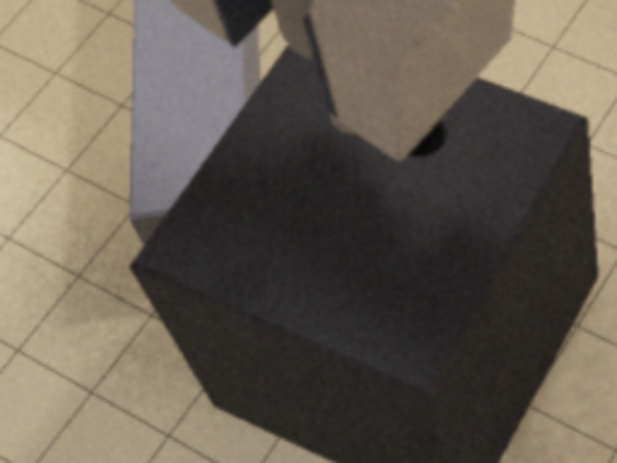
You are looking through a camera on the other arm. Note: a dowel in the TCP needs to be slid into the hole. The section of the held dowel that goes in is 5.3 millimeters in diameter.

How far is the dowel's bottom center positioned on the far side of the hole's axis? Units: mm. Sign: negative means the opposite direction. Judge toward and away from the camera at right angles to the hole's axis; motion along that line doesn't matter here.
-6
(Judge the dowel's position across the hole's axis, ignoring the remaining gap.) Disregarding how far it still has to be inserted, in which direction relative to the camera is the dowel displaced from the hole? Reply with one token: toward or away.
toward
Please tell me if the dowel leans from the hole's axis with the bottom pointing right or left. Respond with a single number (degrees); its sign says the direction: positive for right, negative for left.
-4
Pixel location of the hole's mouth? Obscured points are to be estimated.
x=420, y=134
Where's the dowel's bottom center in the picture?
x=353, y=116
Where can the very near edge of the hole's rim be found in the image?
x=425, y=154
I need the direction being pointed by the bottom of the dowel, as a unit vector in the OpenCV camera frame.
[-0.03, 0.42, 0.91]
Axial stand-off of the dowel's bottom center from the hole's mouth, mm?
15 mm
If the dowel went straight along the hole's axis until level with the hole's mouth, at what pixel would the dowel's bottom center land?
x=373, y=184
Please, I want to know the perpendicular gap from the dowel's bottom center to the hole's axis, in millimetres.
9 mm
